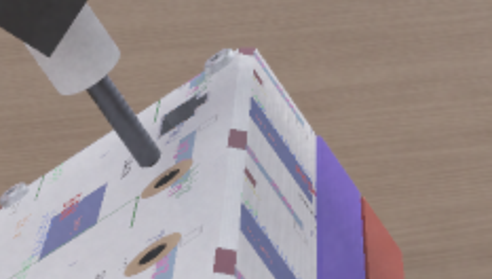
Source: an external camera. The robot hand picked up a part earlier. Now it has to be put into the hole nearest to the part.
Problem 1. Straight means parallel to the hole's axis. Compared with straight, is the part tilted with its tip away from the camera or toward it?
It's tilted with its tip away from the camera.

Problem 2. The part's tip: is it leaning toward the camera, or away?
away

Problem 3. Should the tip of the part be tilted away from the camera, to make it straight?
No
